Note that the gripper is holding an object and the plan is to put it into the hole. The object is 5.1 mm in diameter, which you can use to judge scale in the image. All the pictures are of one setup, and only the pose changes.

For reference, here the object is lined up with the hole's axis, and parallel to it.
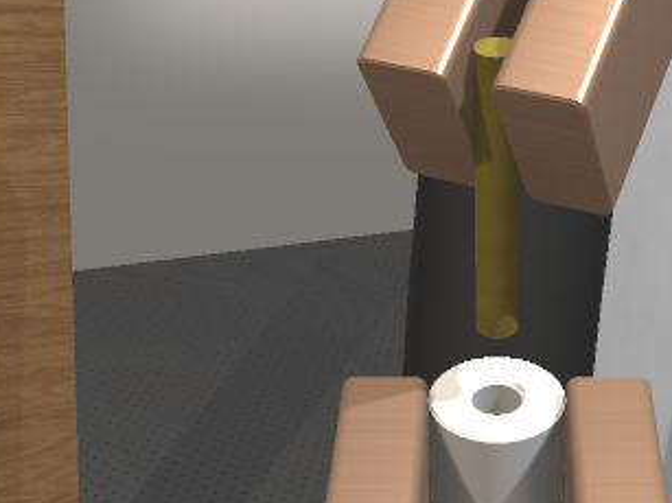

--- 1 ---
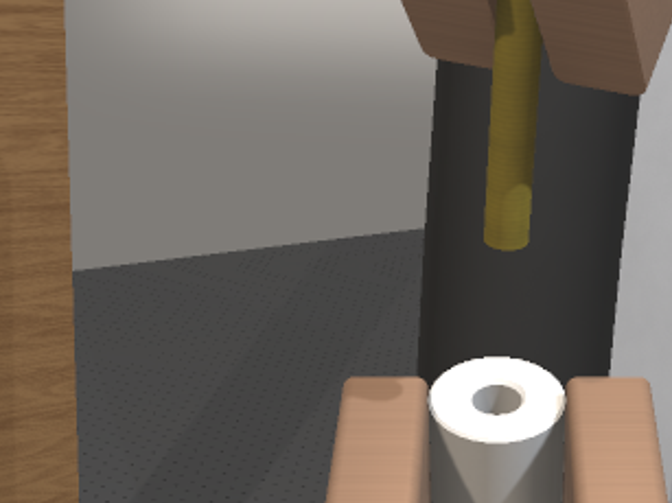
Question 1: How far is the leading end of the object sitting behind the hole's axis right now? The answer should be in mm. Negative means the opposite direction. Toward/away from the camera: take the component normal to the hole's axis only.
-6

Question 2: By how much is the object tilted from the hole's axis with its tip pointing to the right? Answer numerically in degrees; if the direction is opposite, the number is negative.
-3
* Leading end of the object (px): (506, 240)
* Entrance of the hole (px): (496, 396)
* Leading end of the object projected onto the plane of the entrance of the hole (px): (505, 424)
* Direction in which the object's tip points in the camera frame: [-0.05, 0.84, 0.53]

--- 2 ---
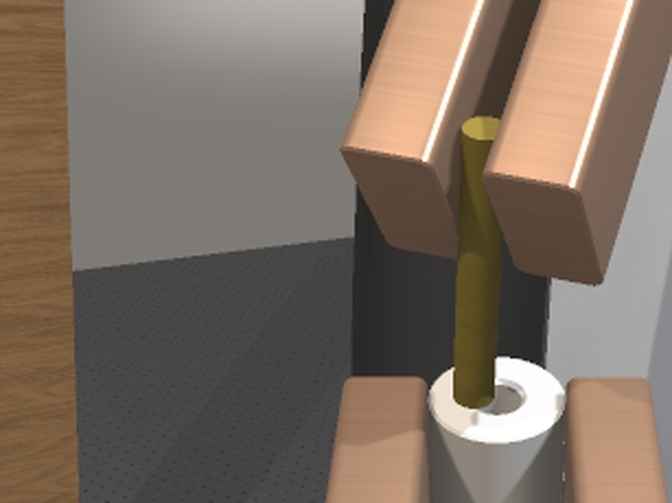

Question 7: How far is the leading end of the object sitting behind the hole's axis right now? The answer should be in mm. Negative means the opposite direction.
-6

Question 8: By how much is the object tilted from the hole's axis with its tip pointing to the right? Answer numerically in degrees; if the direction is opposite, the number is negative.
-3
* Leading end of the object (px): (473, 395)
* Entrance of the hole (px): (496, 396)
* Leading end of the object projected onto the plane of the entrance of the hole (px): (473, 425)
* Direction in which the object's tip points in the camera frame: [-0.04, 0.76, 0.65]

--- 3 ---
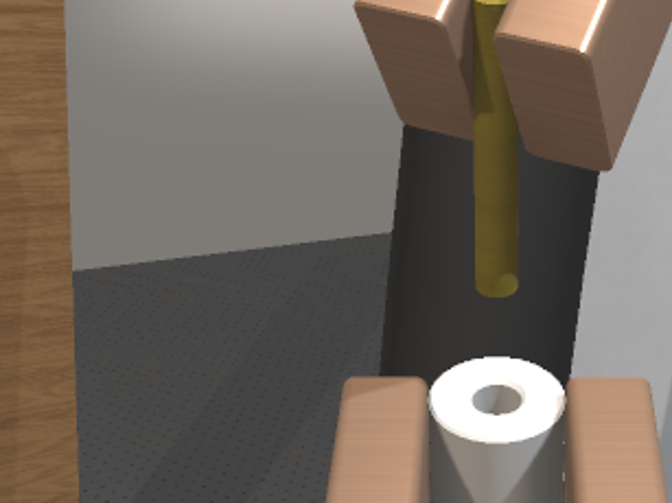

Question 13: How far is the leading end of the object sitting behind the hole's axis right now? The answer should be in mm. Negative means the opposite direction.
0

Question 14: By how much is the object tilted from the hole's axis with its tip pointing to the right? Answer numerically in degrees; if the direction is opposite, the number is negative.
0
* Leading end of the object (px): (496, 285)
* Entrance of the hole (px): (496, 396)
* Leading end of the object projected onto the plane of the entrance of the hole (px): (496, 396)
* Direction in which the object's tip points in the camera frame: [0.00, 0.77, 0.64]

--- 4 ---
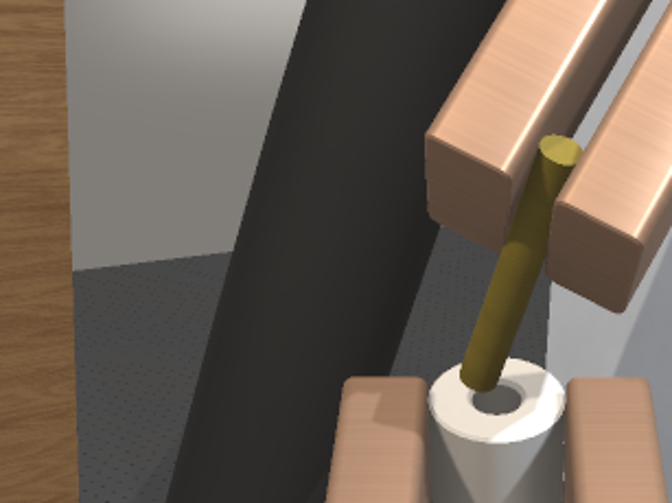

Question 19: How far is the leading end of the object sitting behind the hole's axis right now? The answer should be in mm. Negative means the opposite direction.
0

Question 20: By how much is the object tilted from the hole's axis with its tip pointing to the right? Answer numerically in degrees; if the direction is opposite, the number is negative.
-15
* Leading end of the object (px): (478, 377)
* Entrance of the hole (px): (496, 396)
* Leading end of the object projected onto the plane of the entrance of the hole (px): (478, 394)
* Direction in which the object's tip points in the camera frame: [-0.25, 0.65, 0.72]

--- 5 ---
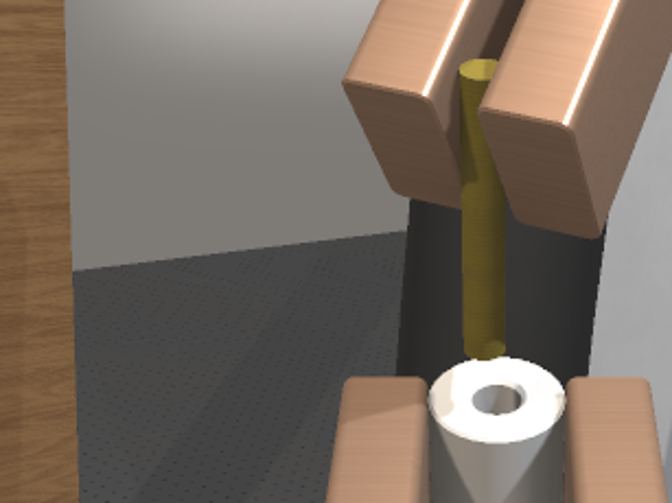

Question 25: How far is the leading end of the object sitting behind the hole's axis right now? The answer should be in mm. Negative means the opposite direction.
-3

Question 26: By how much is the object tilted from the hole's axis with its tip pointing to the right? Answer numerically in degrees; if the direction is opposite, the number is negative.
0
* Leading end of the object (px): (484, 348)
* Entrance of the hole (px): (496, 396)
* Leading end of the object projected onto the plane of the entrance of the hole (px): (484, 411)
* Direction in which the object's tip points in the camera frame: [0.00, 0.78, 0.63]

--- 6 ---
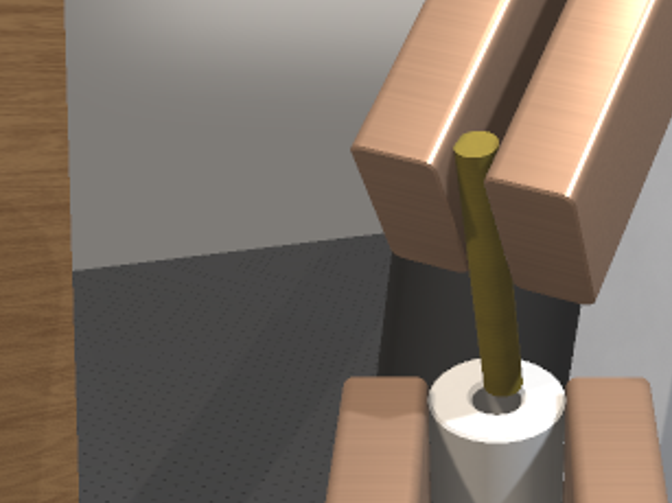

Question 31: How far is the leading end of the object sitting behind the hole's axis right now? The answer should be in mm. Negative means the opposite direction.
2

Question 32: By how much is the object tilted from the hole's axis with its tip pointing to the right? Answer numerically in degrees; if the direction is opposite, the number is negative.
5
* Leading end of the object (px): (503, 383)
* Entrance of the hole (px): (496, 396)
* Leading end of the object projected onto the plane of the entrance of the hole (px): (503, 386)
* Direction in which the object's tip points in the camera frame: [0.08, 0.70, 0.71]

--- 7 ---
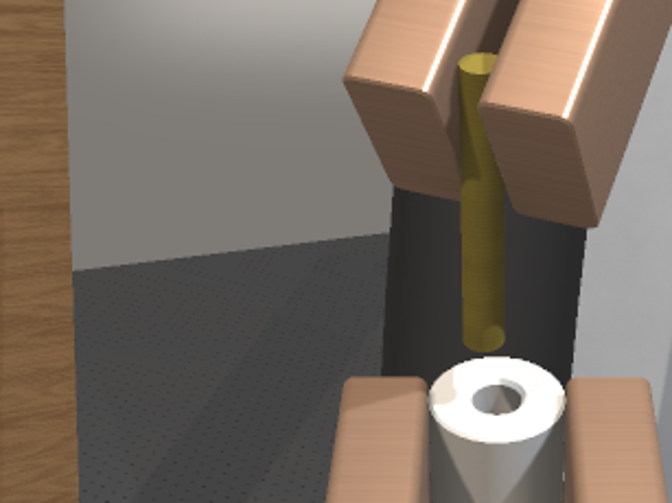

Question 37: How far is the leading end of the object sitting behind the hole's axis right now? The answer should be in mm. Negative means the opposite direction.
0

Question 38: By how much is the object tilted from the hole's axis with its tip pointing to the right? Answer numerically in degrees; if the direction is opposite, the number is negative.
0
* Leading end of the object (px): (483, 339)
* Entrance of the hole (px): (496, 396)
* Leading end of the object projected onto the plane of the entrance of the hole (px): (484, 398)
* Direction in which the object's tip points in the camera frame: [0.00, 0.78, 0.63]
